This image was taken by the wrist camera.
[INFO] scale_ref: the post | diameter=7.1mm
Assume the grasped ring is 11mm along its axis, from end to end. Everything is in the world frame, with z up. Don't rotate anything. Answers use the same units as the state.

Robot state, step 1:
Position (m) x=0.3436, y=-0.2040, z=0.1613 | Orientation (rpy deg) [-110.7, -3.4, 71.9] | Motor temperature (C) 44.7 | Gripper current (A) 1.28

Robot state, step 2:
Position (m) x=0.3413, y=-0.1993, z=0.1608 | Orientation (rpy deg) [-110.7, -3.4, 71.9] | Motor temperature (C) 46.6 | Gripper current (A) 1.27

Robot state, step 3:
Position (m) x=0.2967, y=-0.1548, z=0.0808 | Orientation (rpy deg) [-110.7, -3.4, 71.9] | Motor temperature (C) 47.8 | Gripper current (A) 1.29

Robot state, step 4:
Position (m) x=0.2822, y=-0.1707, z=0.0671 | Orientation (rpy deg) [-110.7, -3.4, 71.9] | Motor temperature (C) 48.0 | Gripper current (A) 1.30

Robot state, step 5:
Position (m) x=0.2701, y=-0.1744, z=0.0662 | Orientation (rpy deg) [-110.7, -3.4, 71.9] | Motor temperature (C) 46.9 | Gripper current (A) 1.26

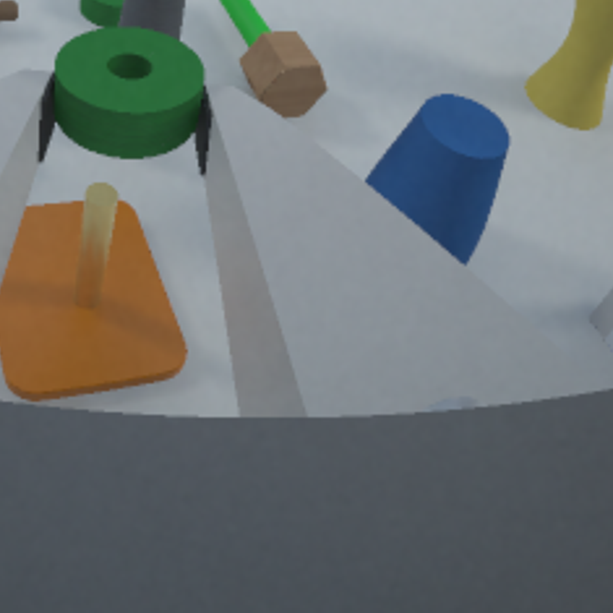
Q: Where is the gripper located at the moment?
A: x=0.2701, y=-0.1744, z=0.0662
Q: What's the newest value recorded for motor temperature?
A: 46.9 C
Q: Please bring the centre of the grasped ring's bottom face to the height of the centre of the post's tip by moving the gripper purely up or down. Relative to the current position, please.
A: x=0.0000, y=0.0000, z=-0.0235
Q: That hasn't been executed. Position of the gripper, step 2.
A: x=0.3413, y=-0.1993, z=0.1608
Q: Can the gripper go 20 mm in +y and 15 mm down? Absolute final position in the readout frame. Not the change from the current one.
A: x=0.2701, y=-0.1544, z=0.0512
